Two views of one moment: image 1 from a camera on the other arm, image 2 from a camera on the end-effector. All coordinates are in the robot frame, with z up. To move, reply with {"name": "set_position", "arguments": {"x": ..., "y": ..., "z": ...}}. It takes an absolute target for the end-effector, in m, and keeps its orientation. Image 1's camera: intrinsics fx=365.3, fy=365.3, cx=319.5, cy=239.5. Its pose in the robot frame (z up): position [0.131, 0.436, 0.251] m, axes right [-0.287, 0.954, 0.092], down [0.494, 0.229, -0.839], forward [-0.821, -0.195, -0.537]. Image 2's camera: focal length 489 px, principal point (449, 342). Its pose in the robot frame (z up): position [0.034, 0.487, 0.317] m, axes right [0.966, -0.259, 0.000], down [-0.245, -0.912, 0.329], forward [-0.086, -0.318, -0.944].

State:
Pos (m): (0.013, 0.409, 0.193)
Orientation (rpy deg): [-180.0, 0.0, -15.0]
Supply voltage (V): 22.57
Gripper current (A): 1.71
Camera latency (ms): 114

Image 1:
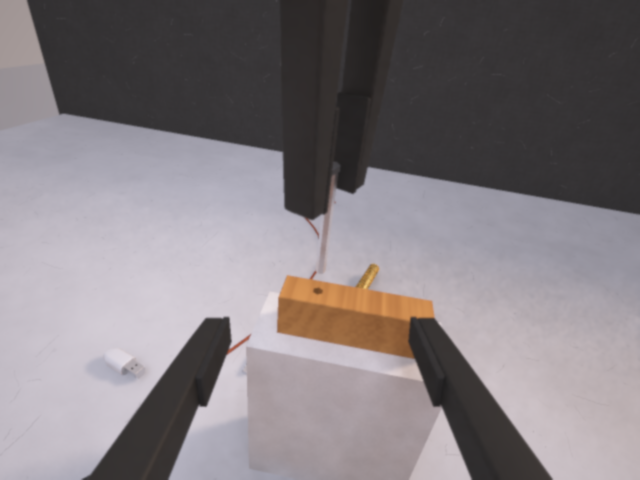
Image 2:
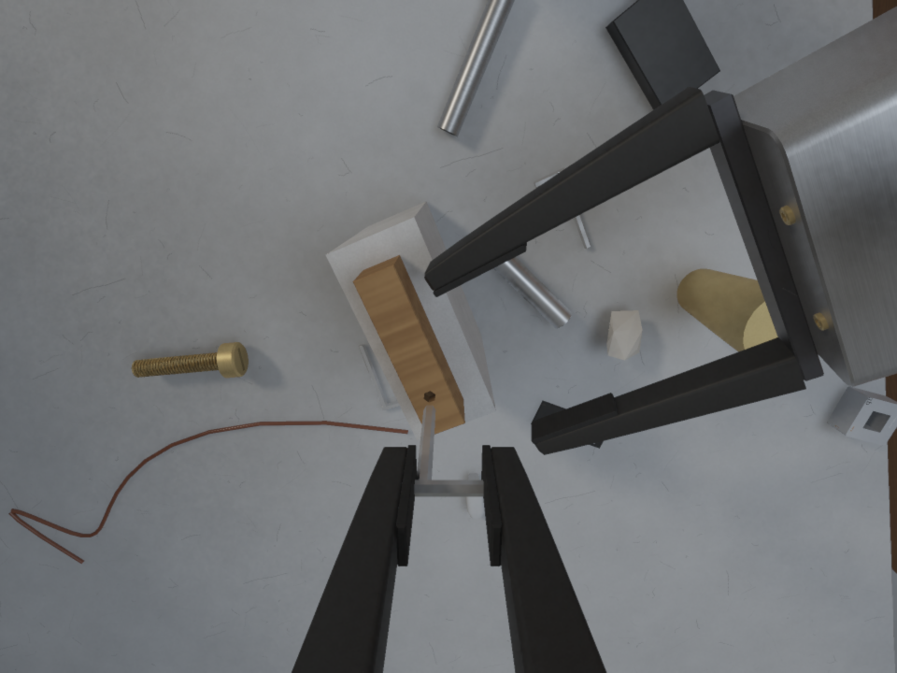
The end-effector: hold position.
{"name": "set_position", "arguments": {"x": 0.013, "y": 0.409, "z": 0.193}}

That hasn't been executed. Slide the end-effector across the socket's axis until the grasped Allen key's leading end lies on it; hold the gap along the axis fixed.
{"name": "set_position", "arguments": {"x": 0.012, "y": 0.409, "z": 0.193}}
